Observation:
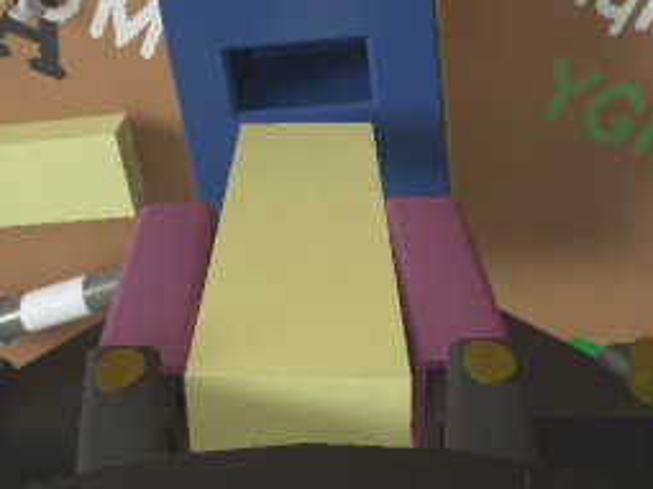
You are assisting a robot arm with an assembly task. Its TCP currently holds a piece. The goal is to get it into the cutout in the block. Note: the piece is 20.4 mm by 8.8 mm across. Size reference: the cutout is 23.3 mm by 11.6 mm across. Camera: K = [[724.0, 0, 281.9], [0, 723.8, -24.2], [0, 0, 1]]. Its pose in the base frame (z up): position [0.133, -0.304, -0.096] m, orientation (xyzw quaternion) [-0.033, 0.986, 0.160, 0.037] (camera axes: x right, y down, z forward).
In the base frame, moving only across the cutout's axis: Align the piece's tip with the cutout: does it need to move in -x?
no
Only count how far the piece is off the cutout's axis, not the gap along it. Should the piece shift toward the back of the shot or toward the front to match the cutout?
Toward the front
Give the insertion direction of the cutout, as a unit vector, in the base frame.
[0.00, 0.00, -1.00]
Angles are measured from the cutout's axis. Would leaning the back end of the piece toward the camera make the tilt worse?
Yes
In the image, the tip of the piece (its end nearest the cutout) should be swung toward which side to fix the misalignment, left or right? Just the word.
right
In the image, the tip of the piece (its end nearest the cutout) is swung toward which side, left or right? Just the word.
left
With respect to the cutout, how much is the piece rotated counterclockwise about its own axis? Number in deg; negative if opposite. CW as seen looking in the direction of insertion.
-6.0
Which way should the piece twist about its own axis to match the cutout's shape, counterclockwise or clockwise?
counterclockwise
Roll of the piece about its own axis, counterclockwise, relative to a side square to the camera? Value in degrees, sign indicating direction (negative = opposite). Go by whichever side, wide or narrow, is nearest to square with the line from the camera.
2.9
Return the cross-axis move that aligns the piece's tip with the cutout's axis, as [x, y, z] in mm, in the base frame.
[2.1, -7.2, 0.0]
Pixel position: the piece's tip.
(306, 148)
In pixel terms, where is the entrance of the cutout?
(300, 78)
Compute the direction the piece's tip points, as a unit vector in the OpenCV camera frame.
[0.05, -0.26, 0.96]
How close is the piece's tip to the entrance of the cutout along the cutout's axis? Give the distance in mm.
9.8 mm
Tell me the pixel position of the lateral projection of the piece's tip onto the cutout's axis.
(296, 106)
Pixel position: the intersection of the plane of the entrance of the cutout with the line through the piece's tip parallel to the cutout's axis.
(309, 117)
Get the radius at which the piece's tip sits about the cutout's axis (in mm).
7.5 mm
